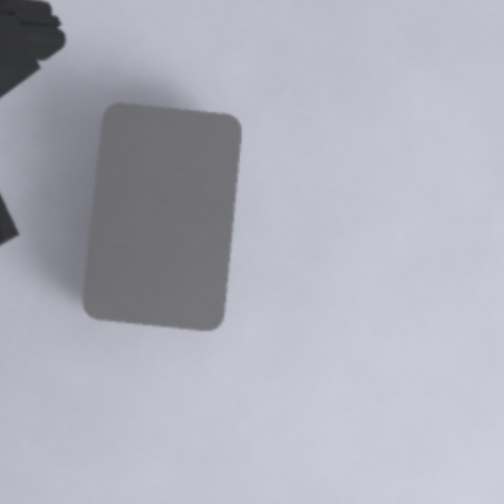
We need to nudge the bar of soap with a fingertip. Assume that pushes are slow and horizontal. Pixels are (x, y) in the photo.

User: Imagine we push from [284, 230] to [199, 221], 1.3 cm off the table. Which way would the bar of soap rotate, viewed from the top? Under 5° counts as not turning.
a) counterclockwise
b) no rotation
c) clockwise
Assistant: b
